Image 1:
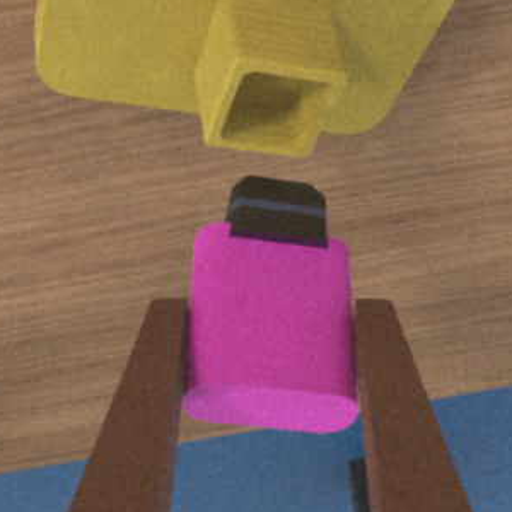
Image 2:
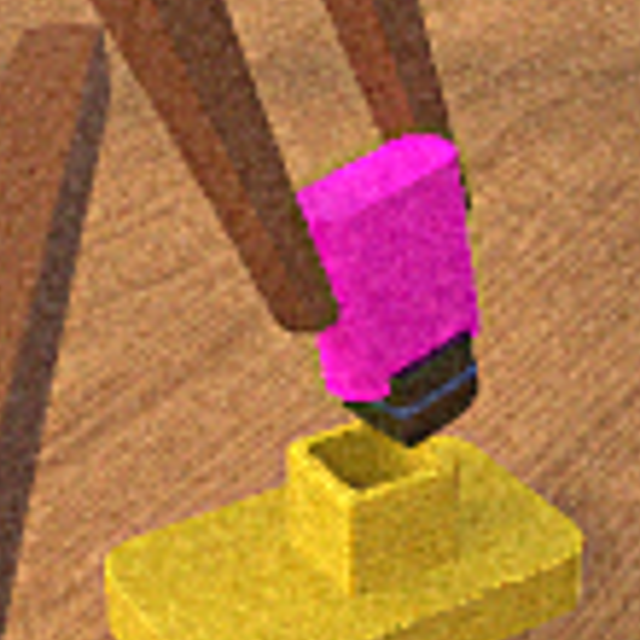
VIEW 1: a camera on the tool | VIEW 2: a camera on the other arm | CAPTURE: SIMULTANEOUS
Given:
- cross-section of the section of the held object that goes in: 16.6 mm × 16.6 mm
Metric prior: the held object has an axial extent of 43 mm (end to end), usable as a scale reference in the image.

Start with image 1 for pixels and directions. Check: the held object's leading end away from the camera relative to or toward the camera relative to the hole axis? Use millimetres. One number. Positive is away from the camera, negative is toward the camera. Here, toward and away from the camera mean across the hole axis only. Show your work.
Image 1: tip at (272, 204), hole at (275, 112)
Image 2: tip at (414, 414), hole at (372, 454)
Let g be the gap along the axis, d the offset away from image 1's camera, and s the offset to the right in image 1
s ≈ -3.7 mm
In image 1 it looks 15.6 mm out along the axis: 0.72 g + 0.7 d + 0.01 s = 15.6
In image 2 it looks 6.1 mm out along the axis: 0.85 g - 0.27 d + 0.46 s = 6.1
Solving: g = 12.3 mm, d = 9.7 mm
Final answer: 9.7
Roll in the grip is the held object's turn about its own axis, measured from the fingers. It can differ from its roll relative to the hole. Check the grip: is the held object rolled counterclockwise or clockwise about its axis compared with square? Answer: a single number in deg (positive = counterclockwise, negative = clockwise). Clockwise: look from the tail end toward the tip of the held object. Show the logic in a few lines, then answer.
Across its tip, its midline runs from (236, 199) to (307, 208)
Square in the fingers, that would run from (236, 204) to (308, 204)
So it's rolled about 11° clockwise
Final answer: -11
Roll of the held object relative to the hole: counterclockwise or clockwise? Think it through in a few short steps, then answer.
Across its tip, its midline runs from (236, 199) to (307, 208)
Matched to the hole, that would run from (237, 196) to (305, 212)
So it's rolled about 8° counterclockwise
Final answer: counterclockwise
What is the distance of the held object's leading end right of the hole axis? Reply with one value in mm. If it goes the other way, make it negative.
-3.7
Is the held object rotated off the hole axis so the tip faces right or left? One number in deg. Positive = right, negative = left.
8
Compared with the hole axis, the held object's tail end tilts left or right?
left
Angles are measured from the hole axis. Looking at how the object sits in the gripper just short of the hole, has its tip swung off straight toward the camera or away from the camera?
Its tip has swung 5° away from the camera.
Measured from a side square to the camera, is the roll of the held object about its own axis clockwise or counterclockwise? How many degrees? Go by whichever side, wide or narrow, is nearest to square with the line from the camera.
clockwise, 11 deg
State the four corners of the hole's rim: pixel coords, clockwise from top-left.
(244, 69), (335, 84), (301, 150), (217, 139)
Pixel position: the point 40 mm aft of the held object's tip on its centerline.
(271, 394)
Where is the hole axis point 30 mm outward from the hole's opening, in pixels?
(302, 247)
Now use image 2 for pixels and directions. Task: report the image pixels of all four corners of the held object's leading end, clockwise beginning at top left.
(355, 418), (417, 380), (472, 409), (410, 450)
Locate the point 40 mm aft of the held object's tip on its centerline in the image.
(377, 191)
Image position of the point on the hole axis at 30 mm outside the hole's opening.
(372, 289)
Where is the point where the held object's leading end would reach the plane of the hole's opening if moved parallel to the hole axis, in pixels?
(413, 481)
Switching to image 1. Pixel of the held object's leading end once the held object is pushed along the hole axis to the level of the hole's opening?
(262, 153)
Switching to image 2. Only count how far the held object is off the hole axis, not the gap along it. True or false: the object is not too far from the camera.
True
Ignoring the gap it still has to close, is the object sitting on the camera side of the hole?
Yes
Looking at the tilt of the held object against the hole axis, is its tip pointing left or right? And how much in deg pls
right, 8 deg
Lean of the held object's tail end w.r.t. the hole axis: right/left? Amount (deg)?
left, 8 deg
